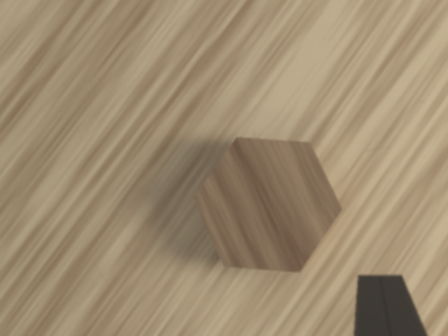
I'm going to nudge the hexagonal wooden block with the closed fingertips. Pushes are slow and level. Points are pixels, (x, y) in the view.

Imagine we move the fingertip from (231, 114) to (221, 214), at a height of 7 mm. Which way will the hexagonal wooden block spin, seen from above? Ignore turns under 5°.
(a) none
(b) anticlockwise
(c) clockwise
b

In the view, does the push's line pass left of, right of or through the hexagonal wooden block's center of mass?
Left of it

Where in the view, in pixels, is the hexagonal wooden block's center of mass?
(269, 204)

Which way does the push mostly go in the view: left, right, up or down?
down
